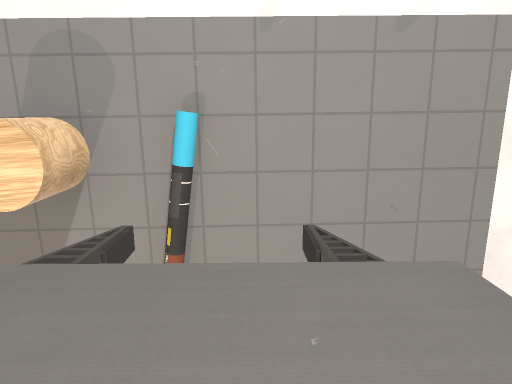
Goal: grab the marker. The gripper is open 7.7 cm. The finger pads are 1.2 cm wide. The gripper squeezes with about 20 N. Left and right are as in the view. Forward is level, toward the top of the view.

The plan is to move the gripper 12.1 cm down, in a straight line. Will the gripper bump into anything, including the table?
Yes.

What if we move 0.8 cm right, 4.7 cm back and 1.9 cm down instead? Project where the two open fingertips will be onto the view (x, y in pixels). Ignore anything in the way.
(167, 307) and (307, 305)

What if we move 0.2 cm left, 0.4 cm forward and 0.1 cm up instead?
(128, 230) and (298, 230)
